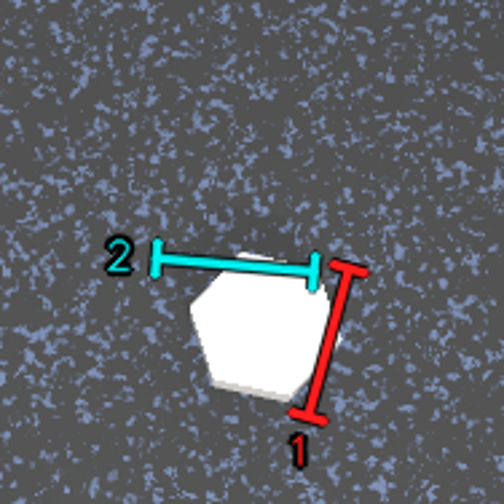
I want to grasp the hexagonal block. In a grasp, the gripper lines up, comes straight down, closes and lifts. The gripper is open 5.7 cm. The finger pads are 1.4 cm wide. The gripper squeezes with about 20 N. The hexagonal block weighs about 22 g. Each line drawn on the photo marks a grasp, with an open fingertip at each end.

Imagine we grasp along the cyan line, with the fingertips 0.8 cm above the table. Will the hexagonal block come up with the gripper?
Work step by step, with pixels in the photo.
Open fingertips: (156, 258) and (314, 271)
Way in: a finger hits the hexagonal block at (316, 283).
Answer: No.
